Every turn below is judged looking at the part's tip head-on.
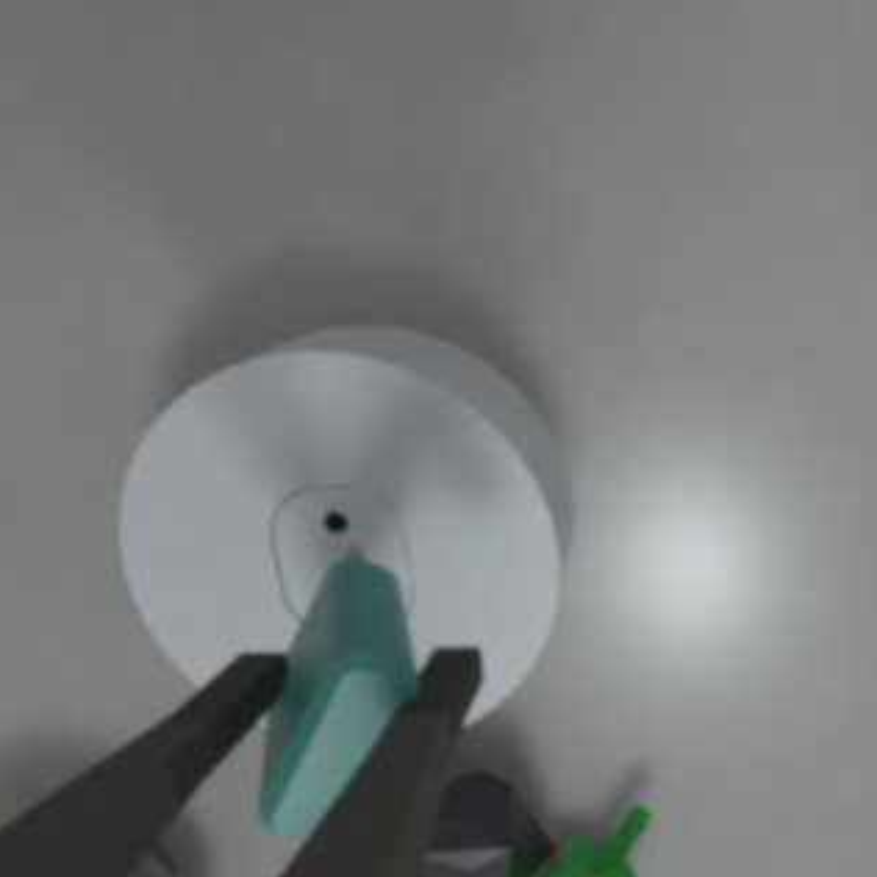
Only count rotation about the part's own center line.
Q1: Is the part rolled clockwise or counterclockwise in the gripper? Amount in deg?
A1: 32 degrees counterclockwise
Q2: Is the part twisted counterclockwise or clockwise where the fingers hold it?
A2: counterclockwise
